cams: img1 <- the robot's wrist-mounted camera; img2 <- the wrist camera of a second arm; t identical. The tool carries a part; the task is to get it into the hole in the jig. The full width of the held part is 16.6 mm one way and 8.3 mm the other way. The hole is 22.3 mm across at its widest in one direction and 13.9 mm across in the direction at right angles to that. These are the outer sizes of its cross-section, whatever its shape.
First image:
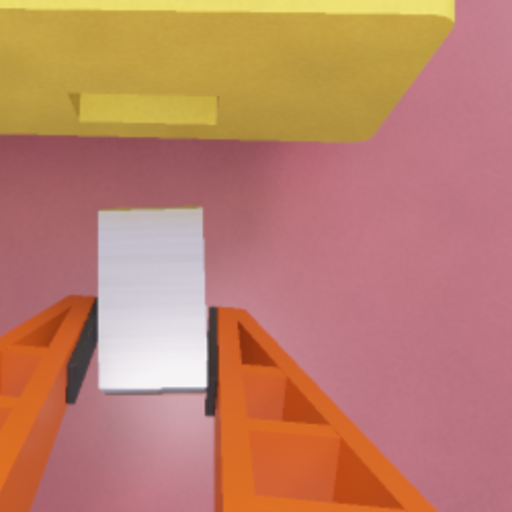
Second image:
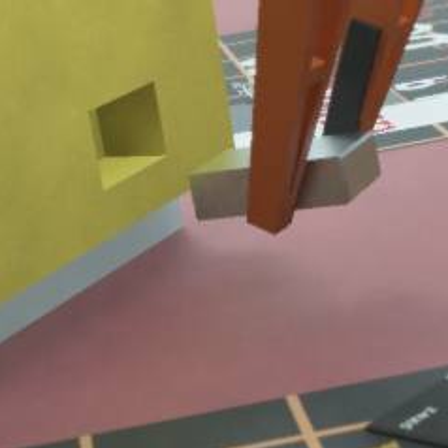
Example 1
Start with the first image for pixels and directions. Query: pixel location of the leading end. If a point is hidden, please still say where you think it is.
[150, 213]

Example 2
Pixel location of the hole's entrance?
[145, 109]

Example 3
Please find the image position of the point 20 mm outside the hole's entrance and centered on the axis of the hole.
[139, 236]

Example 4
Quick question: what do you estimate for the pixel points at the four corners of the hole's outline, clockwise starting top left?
[67, 93], [218, 96], [215, 124], [79, 121]

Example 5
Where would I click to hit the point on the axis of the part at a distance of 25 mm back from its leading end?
[153, 366]

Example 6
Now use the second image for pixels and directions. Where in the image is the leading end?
[210, 184]

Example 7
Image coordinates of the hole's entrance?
[129, 134]

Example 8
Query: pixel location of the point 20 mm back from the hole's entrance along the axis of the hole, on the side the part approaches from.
[226, 130]

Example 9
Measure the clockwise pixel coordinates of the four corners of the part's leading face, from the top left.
[186, 177], [223, 153], [232, 191], [196, 217]

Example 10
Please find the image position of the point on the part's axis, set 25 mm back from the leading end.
[339, 169]

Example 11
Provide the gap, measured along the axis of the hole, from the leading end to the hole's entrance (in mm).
14.4 mm

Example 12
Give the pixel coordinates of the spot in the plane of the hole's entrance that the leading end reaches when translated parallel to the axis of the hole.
[142, 186]

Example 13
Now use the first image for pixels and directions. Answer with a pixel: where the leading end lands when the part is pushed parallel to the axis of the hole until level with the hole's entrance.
[154, 128]

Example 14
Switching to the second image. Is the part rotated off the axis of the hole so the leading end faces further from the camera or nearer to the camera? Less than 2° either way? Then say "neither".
nearer

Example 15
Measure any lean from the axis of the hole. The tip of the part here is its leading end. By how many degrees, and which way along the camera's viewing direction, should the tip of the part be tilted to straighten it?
2° away from the camera

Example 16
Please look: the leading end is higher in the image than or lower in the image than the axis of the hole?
lower

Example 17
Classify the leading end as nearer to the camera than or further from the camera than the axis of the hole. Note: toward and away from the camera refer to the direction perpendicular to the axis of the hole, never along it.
further

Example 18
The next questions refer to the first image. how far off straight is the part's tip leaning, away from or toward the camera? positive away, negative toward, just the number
+5°

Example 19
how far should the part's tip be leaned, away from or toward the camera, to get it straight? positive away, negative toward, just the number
-5°
